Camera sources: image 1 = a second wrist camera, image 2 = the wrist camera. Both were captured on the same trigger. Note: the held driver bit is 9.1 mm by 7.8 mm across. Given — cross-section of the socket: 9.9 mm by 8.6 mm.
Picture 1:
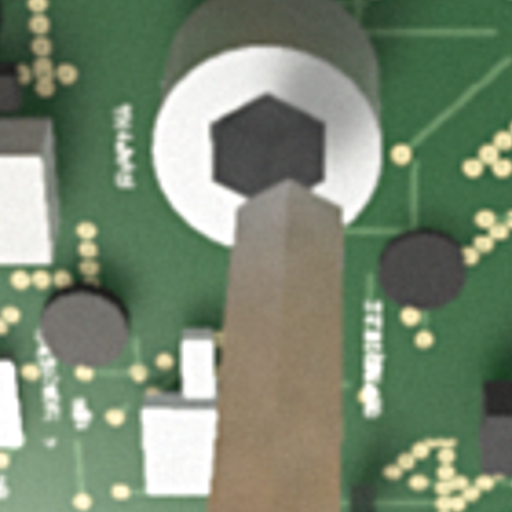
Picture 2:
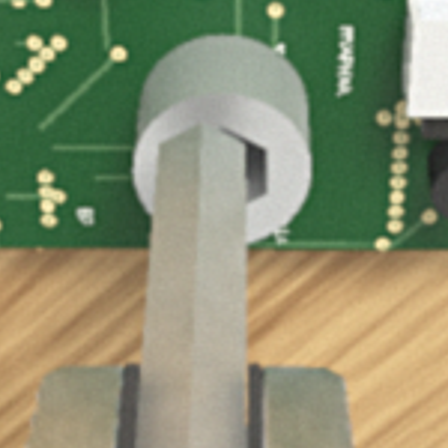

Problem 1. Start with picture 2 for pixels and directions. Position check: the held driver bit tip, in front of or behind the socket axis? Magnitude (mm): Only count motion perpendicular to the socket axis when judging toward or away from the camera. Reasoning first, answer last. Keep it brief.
Picture 2: tip at x=202, y=162, socket at x=222, y=172
Picture 1: tip at x=289, y=229, socket at x=267, y=152
Let g be the gap along the axis, d the offset away from picture 2's camera, and s the offset to the right in picture 2
s ≈ -1.9 mm
In picture 2 it looks -0.8 mm out along the axis: 0.52 g + 0.86 d + 0.01 s = -0.8
In picture 1 it looks 5.5 mm out along the axis: 0.46 g - 0.89 d + 0.03 s = 5.5
Solving: g = 4.8 mm, d = -3.8 mm
So: In front, 3.8 mm
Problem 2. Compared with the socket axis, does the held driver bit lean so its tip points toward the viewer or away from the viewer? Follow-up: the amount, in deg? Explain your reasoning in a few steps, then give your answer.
Tip at x=202, y=162
30 mm back along its center line: x=195, y=360
If it were straight, that would be at x=193, y=363
The difference has a component of 3.6 px toward the viewer
At about 10.32 px/mm, that's 3.6 / 10.32 = 0.3 mm
Its back end leans asin(0.3 / 30) = 1° that way, so its tip points away from the viewer
So: Away, 1 degree
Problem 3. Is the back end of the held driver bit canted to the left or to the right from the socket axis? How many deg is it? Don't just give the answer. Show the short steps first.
Tip at x=202, y=162
30 mm back along its center line: x=195, y=360
If it were straight, that would be at x=193, y=363
The difference has a component of 1.9 px to the right
At about 13.04 px/mm, that's 1.9 / 13.04 = 0.1 mm
Its back end leans asin(0.1 / 30) = 0° that way
So: 0 degrees
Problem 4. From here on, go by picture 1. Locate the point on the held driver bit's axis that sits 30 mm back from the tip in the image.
x=277, y=476
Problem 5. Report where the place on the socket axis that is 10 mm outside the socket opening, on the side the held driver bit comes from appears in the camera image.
x=263, y=219
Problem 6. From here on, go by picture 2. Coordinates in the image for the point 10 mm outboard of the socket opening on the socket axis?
x=220, y=229
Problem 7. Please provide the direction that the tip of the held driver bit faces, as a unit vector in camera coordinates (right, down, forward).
[0.01, -0.59, 0.81]
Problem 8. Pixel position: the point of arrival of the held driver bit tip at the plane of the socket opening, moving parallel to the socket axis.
x=203, y=136
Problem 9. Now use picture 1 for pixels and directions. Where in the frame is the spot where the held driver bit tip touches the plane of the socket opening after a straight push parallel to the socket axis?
x=291, y=198
